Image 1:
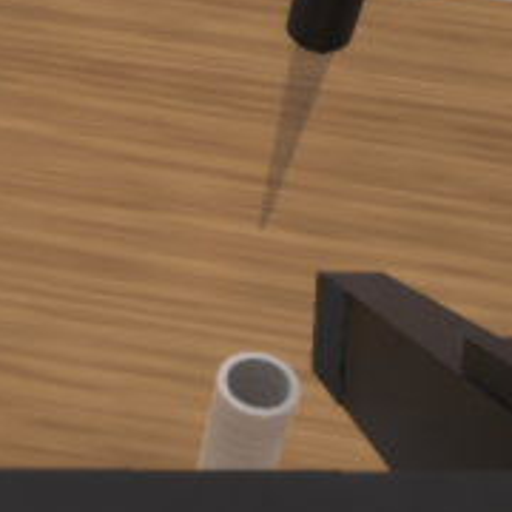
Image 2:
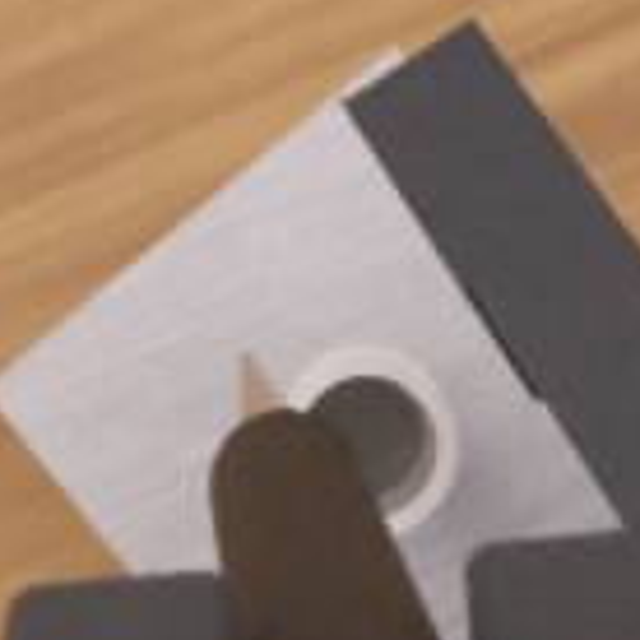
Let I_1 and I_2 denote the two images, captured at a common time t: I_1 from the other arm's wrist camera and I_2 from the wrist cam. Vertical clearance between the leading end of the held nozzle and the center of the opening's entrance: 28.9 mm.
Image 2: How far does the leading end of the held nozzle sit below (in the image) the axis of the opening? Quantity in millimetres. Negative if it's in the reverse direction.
-7.4
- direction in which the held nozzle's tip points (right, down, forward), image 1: [-0.07, 0.55, 0.83]
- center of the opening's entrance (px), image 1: [258, 382]

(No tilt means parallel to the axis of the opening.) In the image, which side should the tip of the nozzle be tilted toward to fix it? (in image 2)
Right
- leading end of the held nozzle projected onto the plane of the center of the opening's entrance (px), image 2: [262, 361]
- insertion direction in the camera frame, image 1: [-0.08, 0.71, 0.70]
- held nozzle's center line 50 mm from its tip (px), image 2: [296, 522]

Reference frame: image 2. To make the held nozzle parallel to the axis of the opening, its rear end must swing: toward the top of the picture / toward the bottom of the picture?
up
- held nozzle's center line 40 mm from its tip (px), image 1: [316, 38]
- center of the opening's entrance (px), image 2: [366, 446]
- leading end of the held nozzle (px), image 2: [246, 358]
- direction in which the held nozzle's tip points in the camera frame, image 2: [-0.08, -0.03, 1.00]
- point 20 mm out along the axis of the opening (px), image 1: [279, 309]
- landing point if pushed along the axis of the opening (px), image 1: [234, 339]
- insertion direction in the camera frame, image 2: [0.02, 0.16, 0.99]

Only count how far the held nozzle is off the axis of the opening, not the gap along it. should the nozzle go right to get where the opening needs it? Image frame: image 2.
yes
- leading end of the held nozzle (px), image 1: [260, 227]
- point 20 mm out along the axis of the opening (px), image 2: [368, 454]

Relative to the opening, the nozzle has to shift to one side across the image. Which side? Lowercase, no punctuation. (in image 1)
right

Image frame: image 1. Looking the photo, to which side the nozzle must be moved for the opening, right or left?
Right
